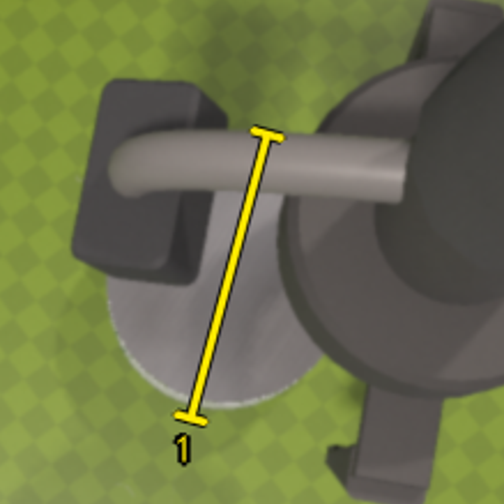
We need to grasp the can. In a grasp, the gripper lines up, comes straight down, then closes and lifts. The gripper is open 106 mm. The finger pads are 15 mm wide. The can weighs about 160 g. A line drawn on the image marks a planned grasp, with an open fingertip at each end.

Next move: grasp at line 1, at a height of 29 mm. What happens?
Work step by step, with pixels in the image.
Open fingertips: (190, 418) and (267, 134)
Way in: clear.
The fingers overlap it by 6 mm from their tips.
Width at the pads: 84 mm
Once gripped, the pads press on it head-on.
Weight: about 160 g
Center of mass: (224, 290), 0 mm horizontally from the middle of where it's gripped
The pads can hold that.
Answer: It's held firmly, and lifts cleanly.
